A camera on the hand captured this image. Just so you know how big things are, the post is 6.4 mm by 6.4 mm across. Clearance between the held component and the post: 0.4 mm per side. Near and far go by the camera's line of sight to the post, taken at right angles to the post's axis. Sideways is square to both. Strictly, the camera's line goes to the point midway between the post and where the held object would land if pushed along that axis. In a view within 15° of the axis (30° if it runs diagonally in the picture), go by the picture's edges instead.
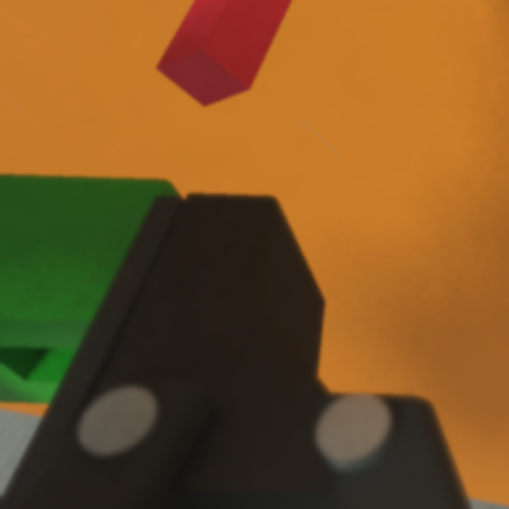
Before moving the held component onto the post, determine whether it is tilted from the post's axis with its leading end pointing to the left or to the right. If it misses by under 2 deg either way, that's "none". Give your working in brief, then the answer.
Leading end at [112, 227]
10 mm back along its center line: [64, 330]
If it were straight, that would be at [59, 326]
The difference has a component of 6.5 px to the right
At about 13.57 px/mm, that's 6.5 / 13.57 = 0.5 mm
Its back end leans asin(0.5 / 10) = 3° that way, so its leading end points to the left
Answer: left
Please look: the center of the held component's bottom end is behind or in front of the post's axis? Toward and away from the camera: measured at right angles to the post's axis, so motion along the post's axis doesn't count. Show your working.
Leading end at [112, 227], post at [203, 79]
Gap along the axis ≈ 17.3 mm
Pushed straight on, it lands at [186, 88]
Its miss has a component of 15.1 px away from the viewer
Scale that way ≈ 6.08 px/mm
Offset = 15.1 / 6.08 = 2.5 mm
Answer: behind
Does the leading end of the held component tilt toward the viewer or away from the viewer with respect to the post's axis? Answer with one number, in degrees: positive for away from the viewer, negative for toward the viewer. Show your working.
If it were straight, the held component would be seen about 61° from end-on
It's seen about 64° from end-on
Its back end leans 64 - 61 = 3° away from the viewer, so its leading end points toward the viewer
Answer: -3
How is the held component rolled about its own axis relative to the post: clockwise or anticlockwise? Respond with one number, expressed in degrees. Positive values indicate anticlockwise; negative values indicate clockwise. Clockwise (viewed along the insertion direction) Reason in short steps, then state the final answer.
Across its leading end, its midline runs from [14, 224] to [209, 230]
Matched to the post, that would run from [47, 247] to [180, 206]
So it's rolled about 28° clockwise
Answer: -28
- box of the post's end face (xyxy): [155, 49, 250, 107]
